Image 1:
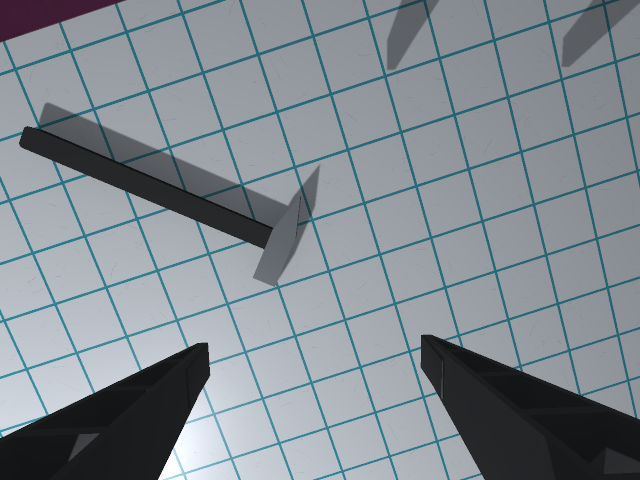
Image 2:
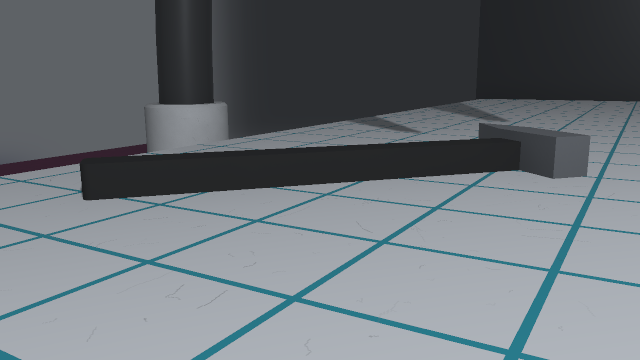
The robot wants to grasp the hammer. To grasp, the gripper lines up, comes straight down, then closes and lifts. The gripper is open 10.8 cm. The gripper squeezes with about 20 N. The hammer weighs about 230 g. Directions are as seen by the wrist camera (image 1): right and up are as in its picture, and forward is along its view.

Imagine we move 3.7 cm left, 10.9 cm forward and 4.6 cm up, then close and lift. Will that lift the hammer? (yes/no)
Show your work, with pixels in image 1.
Open fingertips: (210, 256) and (337, 253)
Their height above the table: 1.4 cm
Way in: clear.
The fingers overlap it by 0.6 cm from their tips.
Width at the pads: 3.1 cm
Once gripped, the pads press on it about 20° from head-on.
Weight: about 230 g
Center of mass: (260, 238), 1.8 cm horizontally from the middle of where it's gripped
The pads can hold that.
Answer: yes
